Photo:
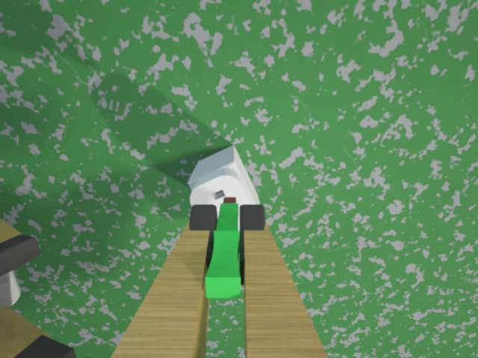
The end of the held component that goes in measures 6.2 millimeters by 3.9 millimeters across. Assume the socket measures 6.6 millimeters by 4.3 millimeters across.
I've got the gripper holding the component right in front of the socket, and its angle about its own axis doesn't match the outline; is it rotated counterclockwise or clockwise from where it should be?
It's rotated 25° clockwise from where it should be.
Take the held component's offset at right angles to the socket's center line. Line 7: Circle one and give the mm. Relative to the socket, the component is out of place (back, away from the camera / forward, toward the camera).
Forward, toward the camera, 3.6 mm
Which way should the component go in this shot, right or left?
It should go left.
